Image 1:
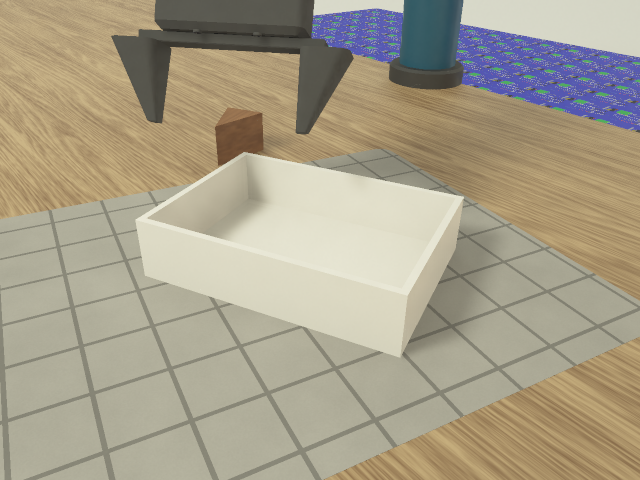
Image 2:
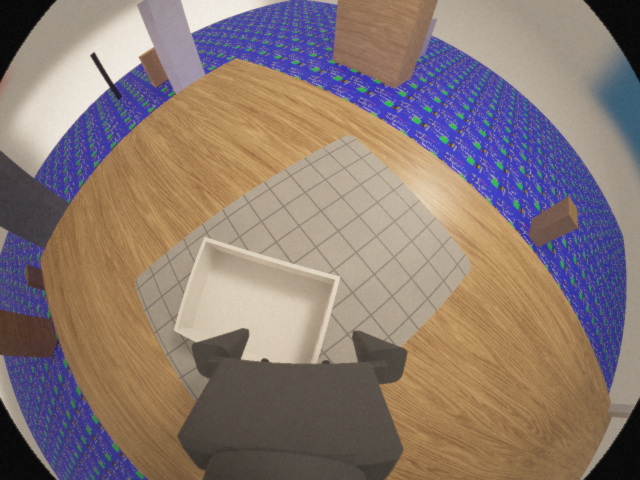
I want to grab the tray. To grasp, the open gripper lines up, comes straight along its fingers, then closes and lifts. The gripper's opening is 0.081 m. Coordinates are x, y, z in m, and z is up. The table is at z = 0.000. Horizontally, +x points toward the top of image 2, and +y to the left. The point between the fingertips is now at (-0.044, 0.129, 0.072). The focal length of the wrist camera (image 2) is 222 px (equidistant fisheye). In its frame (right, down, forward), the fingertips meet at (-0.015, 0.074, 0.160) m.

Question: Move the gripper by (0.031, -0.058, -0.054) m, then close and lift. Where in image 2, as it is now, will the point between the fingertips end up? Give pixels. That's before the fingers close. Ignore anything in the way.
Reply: (359, 299)

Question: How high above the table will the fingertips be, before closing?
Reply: 0.018 m

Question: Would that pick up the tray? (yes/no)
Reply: yes

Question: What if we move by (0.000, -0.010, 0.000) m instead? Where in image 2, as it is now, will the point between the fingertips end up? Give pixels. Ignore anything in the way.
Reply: (312, 335)

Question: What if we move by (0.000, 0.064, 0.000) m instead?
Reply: (222, 329)

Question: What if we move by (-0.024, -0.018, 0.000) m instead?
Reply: (323, 364)

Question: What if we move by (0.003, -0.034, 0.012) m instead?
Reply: (346, 333)
